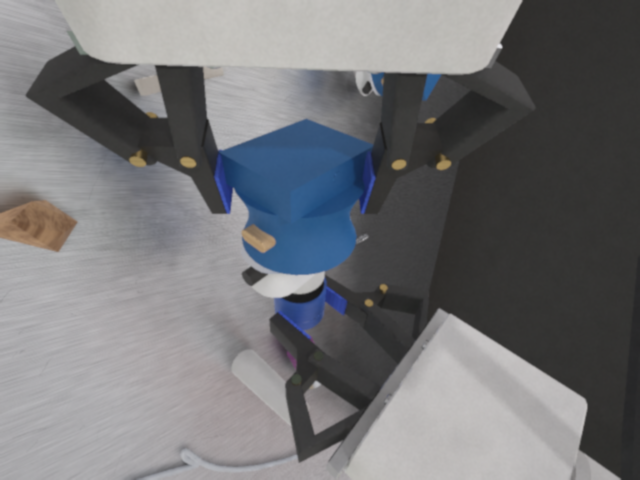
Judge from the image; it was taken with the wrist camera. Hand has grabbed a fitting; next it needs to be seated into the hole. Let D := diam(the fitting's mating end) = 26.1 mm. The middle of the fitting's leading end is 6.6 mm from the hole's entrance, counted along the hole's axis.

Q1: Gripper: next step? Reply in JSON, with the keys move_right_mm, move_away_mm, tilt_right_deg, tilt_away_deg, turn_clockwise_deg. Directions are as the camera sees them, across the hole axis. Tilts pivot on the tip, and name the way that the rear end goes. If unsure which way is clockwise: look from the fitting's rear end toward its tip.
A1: {"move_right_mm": 0.0, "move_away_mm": 0.0, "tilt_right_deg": 0, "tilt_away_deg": 0, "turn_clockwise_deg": 0}
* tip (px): x=299, y=275
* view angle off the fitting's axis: 41.6°
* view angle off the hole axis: 40.2°
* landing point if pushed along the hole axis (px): x=299, y=283
